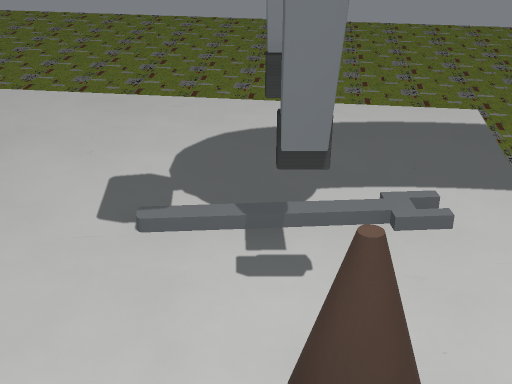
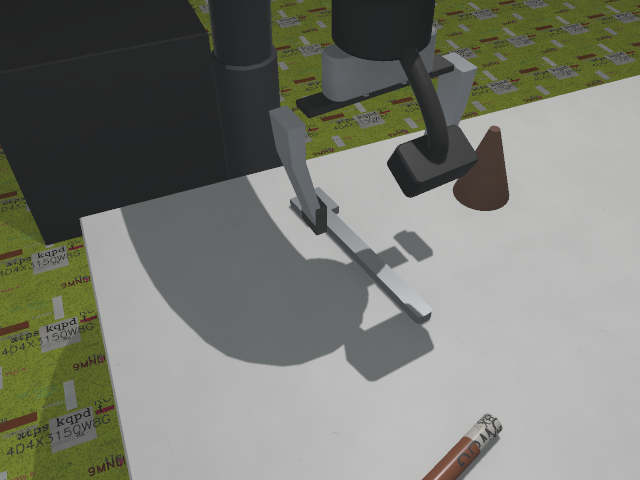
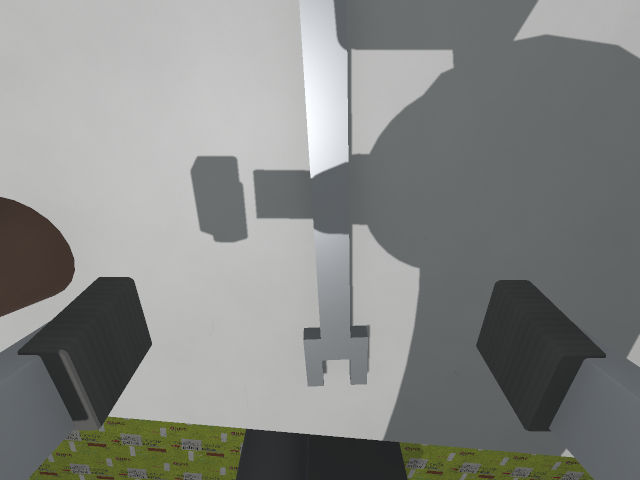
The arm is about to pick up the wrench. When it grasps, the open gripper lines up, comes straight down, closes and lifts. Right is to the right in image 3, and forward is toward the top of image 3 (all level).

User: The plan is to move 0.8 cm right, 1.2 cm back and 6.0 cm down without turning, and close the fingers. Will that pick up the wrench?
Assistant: Yes

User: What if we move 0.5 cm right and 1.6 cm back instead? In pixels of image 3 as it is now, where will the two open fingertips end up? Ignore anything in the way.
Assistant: (172, 351) and (489, 352)
